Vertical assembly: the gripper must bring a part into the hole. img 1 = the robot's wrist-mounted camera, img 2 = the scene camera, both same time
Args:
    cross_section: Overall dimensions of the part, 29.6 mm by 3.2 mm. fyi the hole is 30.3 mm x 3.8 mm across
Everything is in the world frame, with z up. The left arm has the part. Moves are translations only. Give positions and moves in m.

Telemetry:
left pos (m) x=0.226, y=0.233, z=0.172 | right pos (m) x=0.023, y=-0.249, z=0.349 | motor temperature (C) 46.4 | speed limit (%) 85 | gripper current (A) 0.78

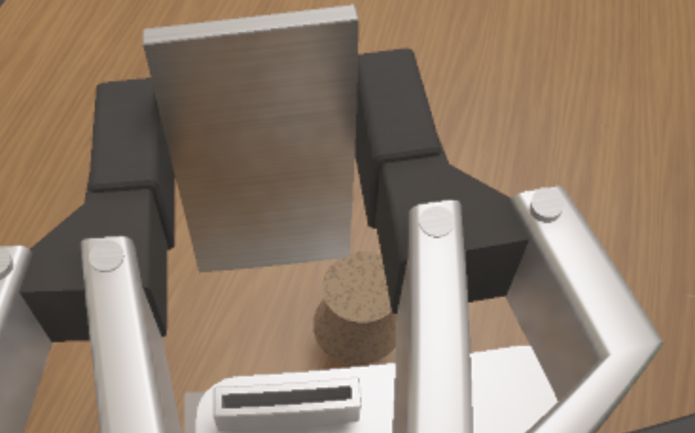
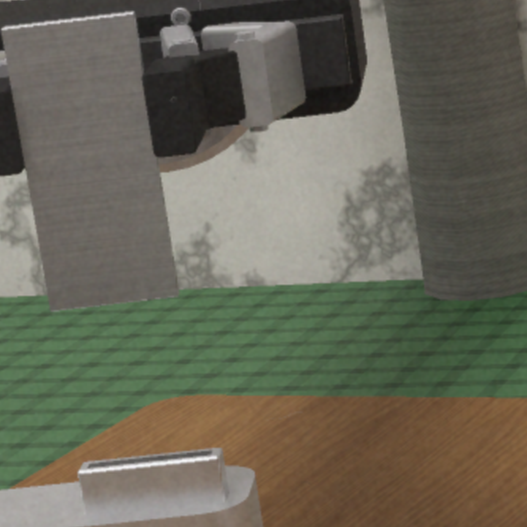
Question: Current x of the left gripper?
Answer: 0.226 m
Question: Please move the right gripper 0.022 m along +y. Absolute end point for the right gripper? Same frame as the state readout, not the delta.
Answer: x=0.023, y=-0.227, z=0.349
